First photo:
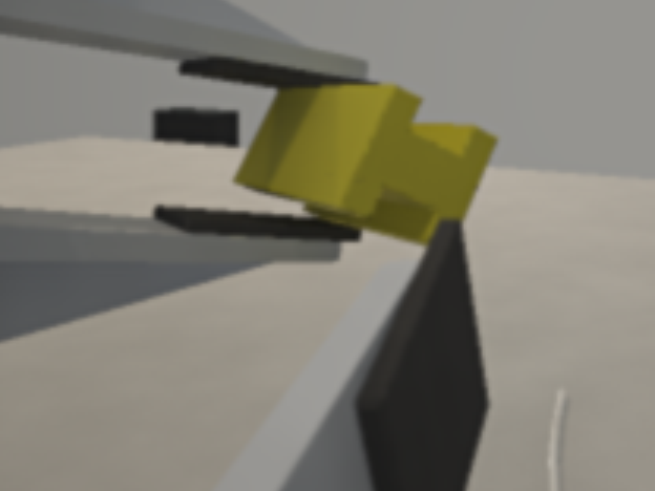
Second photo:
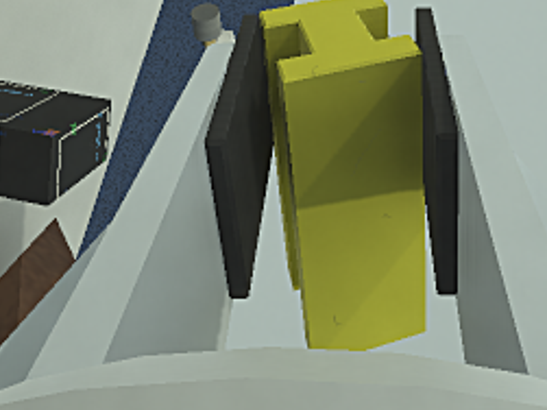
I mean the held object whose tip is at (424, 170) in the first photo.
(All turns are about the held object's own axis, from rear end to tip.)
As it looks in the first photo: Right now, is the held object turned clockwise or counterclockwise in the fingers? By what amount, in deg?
17 degrees clockwise

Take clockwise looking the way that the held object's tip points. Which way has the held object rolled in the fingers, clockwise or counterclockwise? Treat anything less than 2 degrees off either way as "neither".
counterclockwise

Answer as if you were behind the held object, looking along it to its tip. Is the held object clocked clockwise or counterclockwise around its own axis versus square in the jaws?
counterclockwise

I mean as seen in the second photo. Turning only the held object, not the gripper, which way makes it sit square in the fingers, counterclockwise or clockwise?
clockwise
